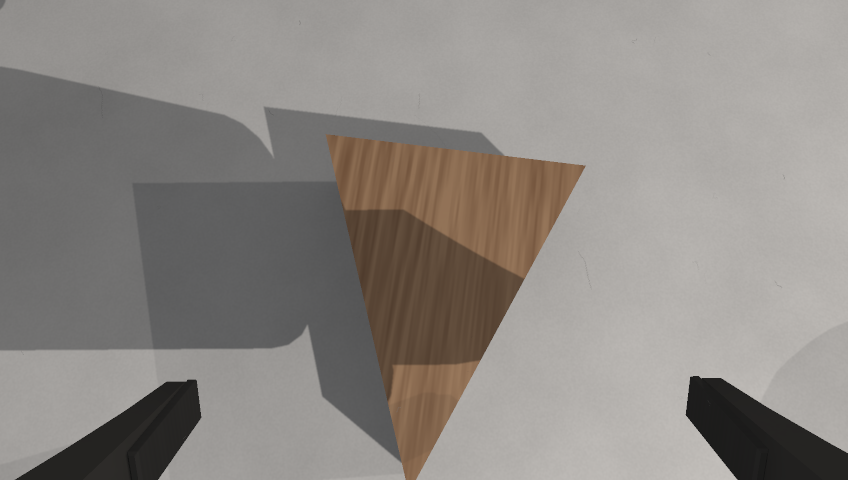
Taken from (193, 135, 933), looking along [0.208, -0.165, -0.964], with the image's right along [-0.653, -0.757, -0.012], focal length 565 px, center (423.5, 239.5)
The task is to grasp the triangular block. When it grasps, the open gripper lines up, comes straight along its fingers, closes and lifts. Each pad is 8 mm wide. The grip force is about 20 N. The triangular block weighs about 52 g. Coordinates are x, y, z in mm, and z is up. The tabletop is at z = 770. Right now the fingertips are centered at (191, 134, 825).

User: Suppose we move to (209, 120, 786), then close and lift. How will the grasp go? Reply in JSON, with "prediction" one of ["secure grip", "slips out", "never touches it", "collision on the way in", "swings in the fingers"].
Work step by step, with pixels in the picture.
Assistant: Open fingertips: (263, 310) and (607, 308)
Their height above the table: 16 mm
Way in: clear.
The fingers overlap it by 22 mm from their tips.
Width at the pads: 36 mm
Once gripped, the pads press on it about 20° from head-on.
Weight: about 52 g
Center of mass: (439, 267)
The pads can hold that.
Answer: {"prediction": "secure grip"}

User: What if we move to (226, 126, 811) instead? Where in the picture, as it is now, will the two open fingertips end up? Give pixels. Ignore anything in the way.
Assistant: (163, 251) and (566, 247)

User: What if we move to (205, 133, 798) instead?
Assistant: (214, 352) and (596, 350)
